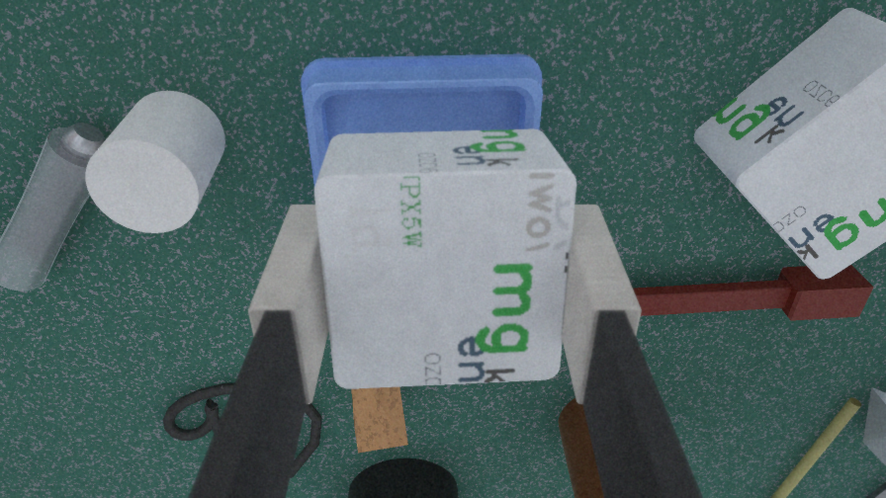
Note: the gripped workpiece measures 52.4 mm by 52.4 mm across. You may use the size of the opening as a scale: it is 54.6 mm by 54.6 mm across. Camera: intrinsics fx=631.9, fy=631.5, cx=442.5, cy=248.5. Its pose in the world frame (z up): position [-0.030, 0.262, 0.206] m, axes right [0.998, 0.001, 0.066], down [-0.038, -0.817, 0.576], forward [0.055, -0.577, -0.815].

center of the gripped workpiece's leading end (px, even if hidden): x=439, y=230
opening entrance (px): x=426, y=187
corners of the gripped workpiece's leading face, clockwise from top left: x=330, y=135, x=545, y=130, x=533, y=311, x=346, y=319
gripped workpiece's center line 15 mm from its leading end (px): x=443, y=257
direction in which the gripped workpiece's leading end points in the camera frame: [-0.06, -0.44, 0.89]
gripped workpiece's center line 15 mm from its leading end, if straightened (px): x=443, y=265
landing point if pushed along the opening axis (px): x=434, y=187
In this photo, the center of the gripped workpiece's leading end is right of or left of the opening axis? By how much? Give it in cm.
0.2 cm right
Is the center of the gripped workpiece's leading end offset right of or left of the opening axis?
right
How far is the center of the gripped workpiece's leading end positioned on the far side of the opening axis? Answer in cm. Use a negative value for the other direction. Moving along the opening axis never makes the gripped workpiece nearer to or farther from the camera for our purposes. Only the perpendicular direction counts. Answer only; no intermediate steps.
0.0
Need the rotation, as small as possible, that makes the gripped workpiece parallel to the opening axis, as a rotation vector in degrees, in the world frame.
[9, 0, 0]
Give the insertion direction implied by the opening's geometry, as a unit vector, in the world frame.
[0.00, 0.00, -1.00]
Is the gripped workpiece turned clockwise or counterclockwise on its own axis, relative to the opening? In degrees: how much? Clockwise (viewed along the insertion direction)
0°
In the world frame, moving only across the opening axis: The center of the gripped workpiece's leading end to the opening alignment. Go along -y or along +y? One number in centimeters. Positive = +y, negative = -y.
0.0
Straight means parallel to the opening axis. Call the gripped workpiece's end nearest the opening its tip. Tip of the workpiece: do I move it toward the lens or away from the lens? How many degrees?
Toward the lens, 9°
